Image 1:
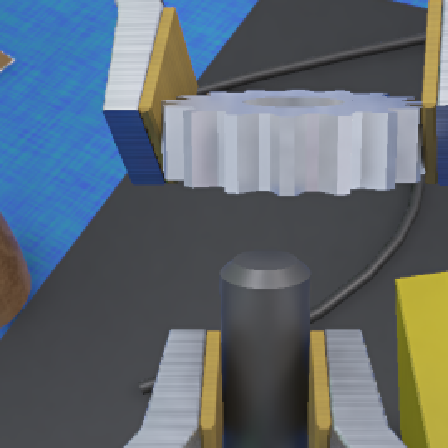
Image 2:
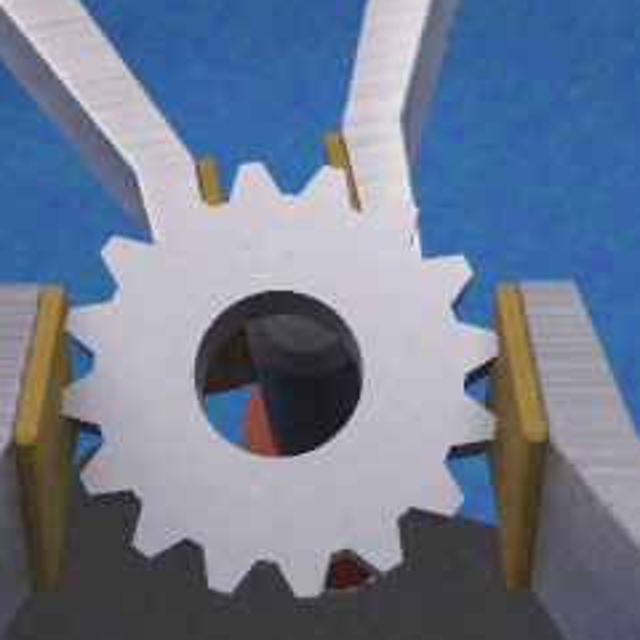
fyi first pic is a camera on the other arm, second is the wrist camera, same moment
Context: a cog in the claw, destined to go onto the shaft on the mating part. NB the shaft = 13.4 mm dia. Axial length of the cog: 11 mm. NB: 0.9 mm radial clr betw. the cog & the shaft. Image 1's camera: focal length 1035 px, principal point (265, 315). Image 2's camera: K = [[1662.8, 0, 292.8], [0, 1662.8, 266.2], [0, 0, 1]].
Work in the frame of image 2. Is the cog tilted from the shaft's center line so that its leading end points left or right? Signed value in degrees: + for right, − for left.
-0.3
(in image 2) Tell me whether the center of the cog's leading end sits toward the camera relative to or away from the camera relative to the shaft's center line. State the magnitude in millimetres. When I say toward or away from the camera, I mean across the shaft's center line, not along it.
Toward, 11.3 mm
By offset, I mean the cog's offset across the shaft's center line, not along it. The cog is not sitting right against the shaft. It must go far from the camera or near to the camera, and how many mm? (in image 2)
Far from the camera, by 11.3 mm.
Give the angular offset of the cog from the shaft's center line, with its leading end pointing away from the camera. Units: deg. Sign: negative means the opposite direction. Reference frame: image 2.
5.2
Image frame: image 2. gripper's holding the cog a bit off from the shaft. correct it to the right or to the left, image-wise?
to the right
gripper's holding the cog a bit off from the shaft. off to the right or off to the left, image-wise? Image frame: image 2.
to the left
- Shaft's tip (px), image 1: (265, 259)
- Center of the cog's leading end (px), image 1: (293, 171)
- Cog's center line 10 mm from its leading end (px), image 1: (293, 105)
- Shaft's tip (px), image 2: (306, 308)
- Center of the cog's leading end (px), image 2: (282, 392)
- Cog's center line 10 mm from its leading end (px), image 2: (278, 374)
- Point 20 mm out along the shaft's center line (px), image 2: (298, 243)
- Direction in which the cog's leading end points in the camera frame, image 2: [0.03, 0.24, 0.97]
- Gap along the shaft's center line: 10.3 mm
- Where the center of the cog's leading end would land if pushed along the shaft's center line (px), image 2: (287, 418)
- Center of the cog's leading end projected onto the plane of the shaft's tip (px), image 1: (292, 236)
